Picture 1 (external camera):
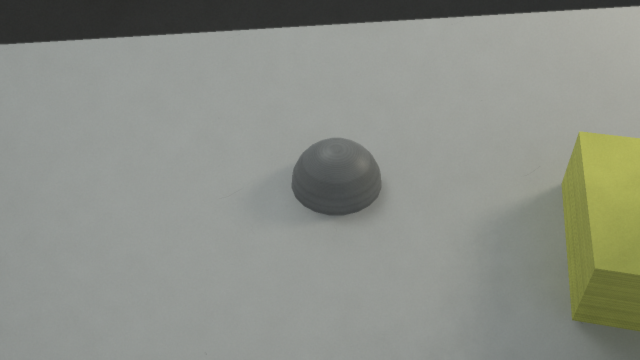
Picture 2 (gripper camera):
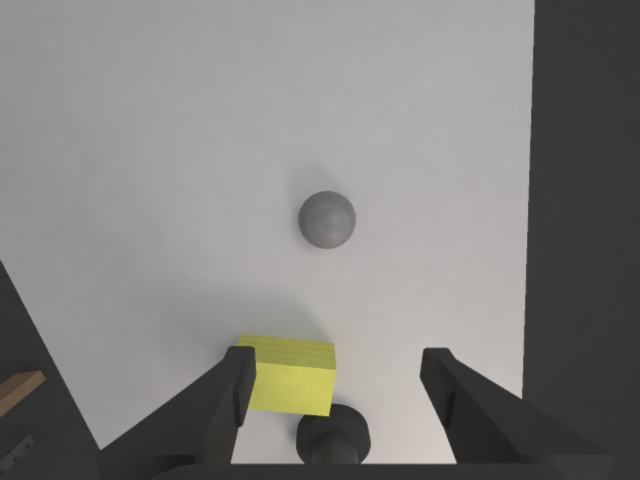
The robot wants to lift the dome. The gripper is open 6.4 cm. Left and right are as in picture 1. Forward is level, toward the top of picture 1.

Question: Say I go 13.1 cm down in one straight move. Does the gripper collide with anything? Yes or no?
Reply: No
